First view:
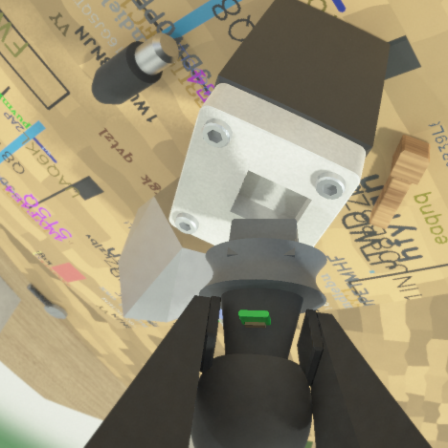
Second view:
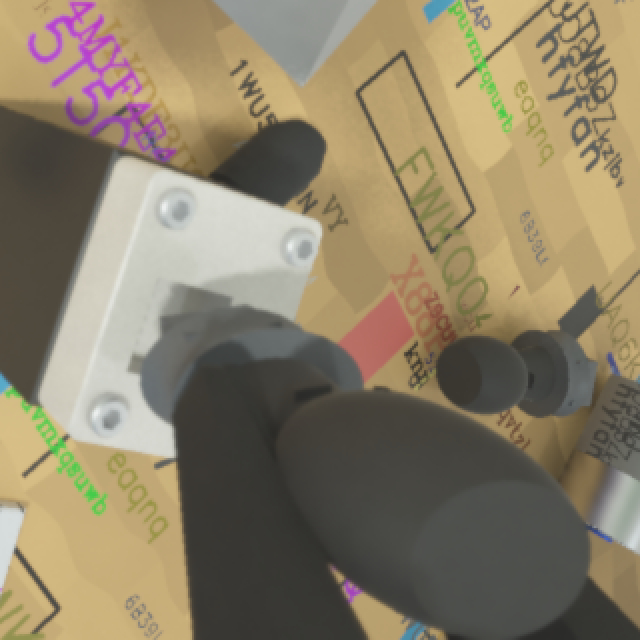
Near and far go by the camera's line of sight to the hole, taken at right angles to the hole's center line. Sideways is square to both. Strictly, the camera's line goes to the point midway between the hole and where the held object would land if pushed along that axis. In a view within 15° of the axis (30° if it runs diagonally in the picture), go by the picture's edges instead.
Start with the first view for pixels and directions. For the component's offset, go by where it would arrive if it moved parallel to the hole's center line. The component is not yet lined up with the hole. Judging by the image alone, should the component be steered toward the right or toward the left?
Toward the left

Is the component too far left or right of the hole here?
right

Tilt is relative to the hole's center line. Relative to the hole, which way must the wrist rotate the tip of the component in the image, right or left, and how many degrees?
Right, 13.4 degrees

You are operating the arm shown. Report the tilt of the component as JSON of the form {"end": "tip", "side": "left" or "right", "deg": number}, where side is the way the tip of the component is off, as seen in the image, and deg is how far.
{"end": "tip", "side": "left", "deg": 13.4}

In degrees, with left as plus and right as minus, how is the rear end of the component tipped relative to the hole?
-13.4°

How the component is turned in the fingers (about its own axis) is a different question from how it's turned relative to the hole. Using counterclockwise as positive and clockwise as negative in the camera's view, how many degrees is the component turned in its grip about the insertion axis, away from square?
+15.9°

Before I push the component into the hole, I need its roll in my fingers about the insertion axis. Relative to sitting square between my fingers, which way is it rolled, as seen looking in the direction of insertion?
Counterclockwise

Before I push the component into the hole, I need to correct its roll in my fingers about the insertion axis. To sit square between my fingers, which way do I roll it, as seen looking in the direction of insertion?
Clockwise

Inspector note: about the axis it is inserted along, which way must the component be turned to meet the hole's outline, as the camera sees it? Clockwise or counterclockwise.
clockwise

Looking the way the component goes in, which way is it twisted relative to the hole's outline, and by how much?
Counterclockwise, 24.4°

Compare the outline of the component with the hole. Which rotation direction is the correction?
Clockwise

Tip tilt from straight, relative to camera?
4.6° toward the camera.
